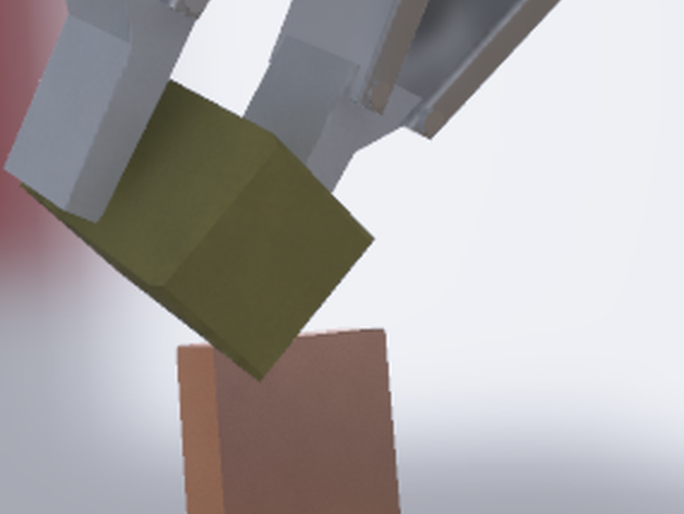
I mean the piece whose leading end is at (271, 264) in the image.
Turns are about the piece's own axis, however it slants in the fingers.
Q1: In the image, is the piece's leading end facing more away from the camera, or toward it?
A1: Toward

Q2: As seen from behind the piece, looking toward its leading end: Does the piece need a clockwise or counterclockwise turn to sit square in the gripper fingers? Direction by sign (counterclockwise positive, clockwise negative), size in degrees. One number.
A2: -16.0

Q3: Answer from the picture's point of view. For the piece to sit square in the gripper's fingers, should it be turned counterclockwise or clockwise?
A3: Counterclockwise
